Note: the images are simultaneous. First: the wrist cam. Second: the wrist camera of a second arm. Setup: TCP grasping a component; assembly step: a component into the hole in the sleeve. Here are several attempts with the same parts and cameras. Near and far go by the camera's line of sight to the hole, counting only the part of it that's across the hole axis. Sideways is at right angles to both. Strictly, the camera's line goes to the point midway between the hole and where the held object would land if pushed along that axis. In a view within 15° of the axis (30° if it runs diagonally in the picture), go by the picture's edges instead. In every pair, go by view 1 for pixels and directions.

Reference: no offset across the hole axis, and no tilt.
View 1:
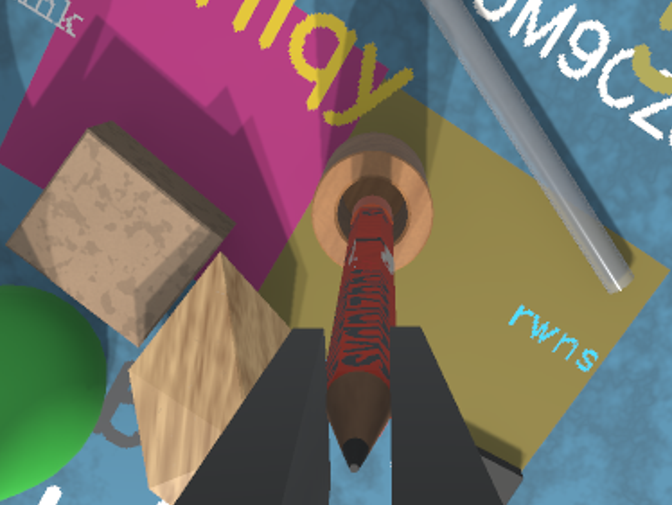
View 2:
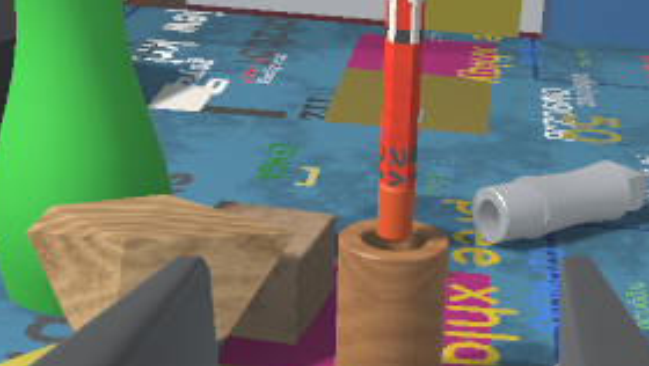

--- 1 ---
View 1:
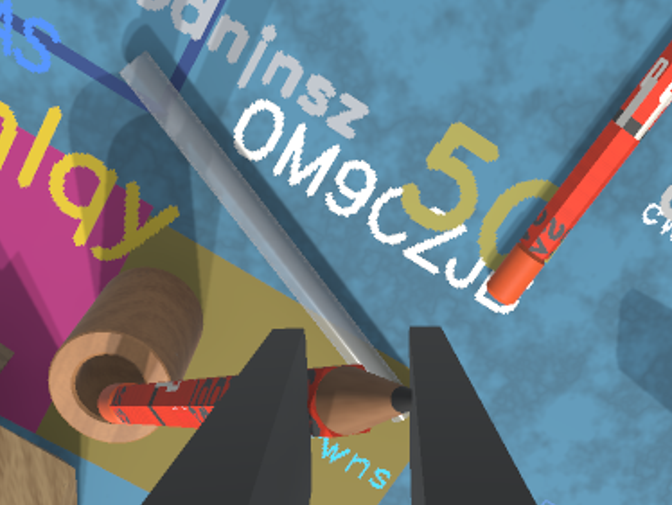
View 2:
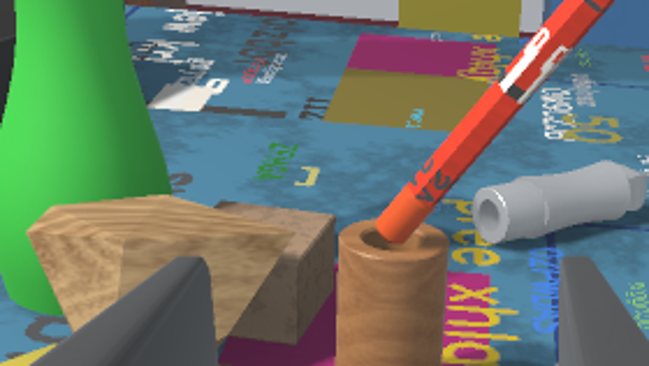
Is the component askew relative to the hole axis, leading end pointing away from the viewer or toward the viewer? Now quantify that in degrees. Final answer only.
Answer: 34° away
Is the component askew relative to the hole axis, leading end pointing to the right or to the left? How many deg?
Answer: 9° left
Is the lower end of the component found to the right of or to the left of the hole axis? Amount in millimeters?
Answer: 3 mm right
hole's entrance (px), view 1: (110, 388)
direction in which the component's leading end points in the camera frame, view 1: [-0.42, -0.05, 0.90]
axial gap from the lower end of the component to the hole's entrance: 2 mm

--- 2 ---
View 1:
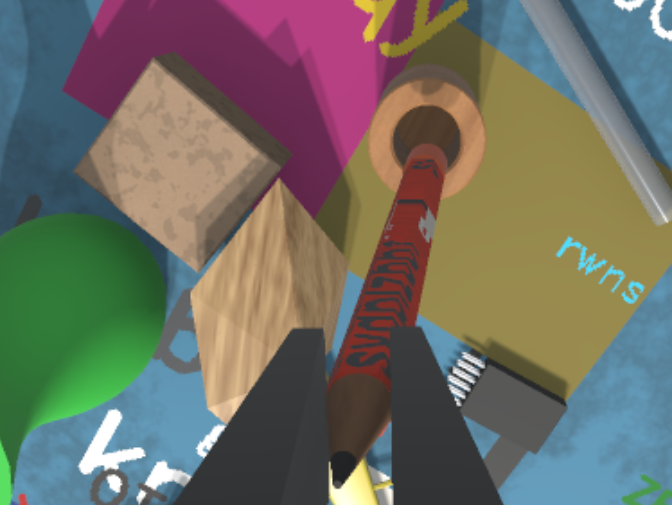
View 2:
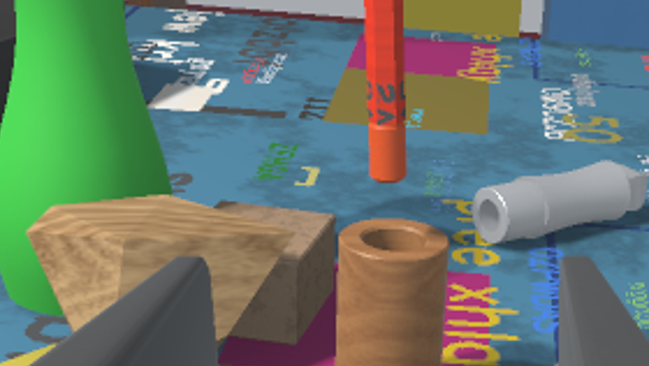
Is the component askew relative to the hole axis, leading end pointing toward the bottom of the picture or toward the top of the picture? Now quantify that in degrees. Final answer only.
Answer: 3° up
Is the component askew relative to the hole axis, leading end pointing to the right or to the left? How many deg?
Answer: 3° right
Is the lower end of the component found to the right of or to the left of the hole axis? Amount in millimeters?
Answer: 0 mm
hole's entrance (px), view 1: (426, 141)
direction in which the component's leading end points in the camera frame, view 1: [0.10, -0.46, 0.88]
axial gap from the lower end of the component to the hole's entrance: 15 mm

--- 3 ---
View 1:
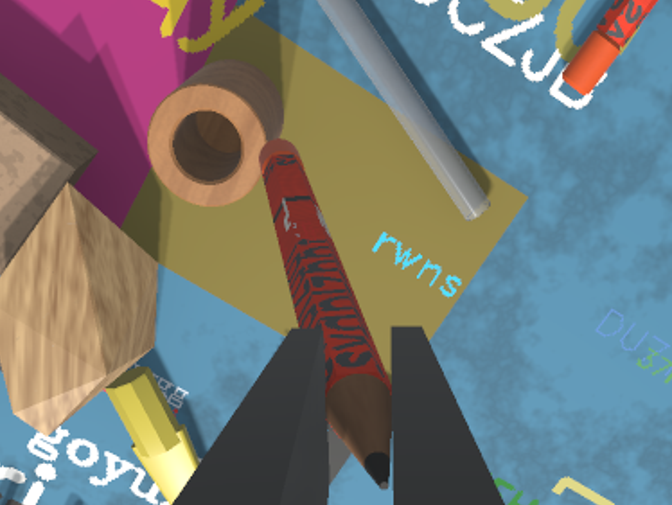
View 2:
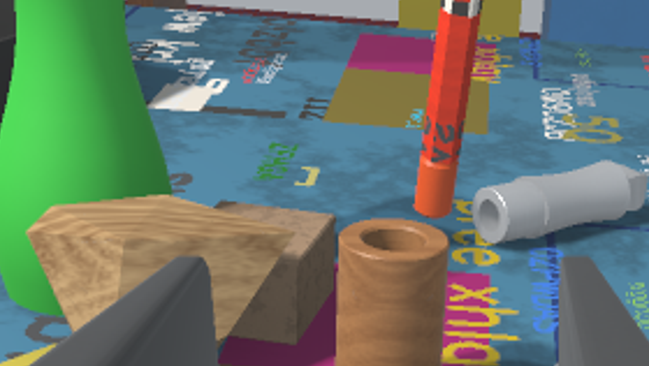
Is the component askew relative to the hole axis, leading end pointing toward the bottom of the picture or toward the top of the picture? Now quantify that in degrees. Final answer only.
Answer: 1° up
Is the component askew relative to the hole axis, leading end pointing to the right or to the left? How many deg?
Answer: 9° left
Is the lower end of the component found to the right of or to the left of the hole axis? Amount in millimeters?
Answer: 16 mm right
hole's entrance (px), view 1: (206, 146)
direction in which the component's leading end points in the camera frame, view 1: [-0.15, -0.47, 0.87]
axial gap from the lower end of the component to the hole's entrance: 12 mm
